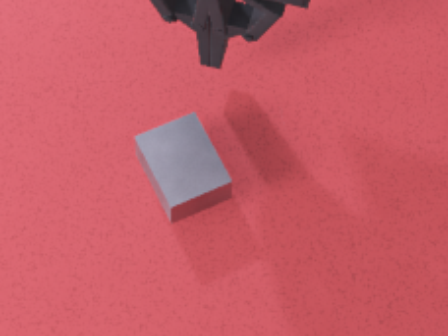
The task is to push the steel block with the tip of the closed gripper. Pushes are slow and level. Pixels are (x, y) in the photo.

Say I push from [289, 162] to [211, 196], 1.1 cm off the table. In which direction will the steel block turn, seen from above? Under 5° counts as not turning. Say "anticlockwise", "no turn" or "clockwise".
clockwise
